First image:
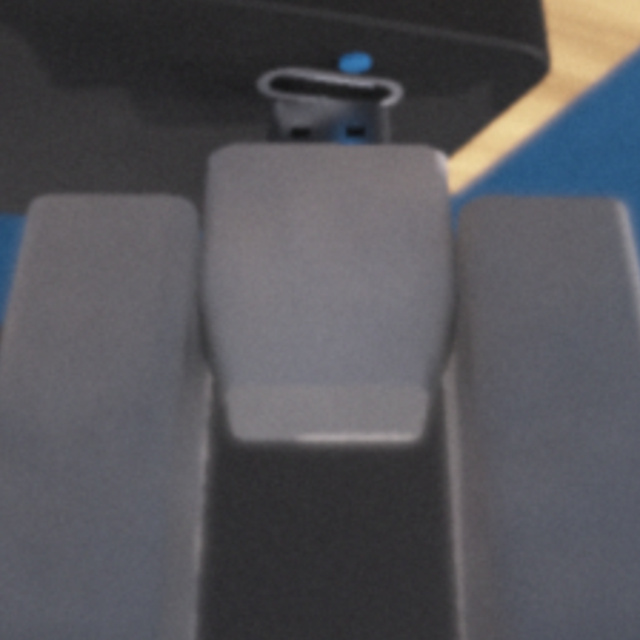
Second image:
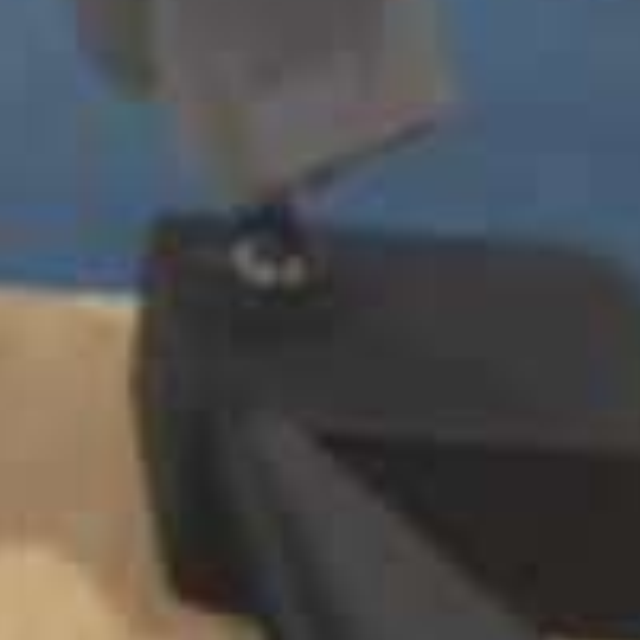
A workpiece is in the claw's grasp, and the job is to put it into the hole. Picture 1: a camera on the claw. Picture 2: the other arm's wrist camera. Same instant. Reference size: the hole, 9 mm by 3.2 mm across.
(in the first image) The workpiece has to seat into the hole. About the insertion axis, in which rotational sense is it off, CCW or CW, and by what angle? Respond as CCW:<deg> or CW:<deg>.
CCW:20

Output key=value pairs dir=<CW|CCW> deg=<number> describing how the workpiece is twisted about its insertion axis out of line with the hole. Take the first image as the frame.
dir=CCW deg=20

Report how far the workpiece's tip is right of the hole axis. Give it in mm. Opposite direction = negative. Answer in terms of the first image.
-0.2

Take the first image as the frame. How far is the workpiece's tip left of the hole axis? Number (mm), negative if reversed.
0.2

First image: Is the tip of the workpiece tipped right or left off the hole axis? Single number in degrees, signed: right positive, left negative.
2

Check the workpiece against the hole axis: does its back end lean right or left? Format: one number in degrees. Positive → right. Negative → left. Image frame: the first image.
-2

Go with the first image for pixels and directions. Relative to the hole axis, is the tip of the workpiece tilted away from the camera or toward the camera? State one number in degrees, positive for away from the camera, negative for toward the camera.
22

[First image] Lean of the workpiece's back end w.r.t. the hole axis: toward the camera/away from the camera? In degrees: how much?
22° toward

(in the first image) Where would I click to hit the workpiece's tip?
[328, 111]

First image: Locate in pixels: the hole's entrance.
[330, 88]

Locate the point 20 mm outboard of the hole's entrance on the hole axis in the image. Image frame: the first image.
[343, 370]

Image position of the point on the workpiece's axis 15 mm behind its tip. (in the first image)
[327, 281]

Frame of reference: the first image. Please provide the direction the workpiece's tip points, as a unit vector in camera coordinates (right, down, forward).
[-0.01, -0.74, 0.67]

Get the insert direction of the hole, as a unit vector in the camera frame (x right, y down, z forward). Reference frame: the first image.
[-0.05, -0.94, 0.34]

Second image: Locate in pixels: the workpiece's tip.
[273, 245]

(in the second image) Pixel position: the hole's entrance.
[268, 264]

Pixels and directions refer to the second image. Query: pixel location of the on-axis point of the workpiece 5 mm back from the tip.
[261, 192]

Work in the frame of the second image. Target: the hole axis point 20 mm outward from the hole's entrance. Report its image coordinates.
[299, 26]

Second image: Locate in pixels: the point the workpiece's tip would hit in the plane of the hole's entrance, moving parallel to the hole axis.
[270, 265]

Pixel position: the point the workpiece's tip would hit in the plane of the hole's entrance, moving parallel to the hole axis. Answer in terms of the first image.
[327, 89]
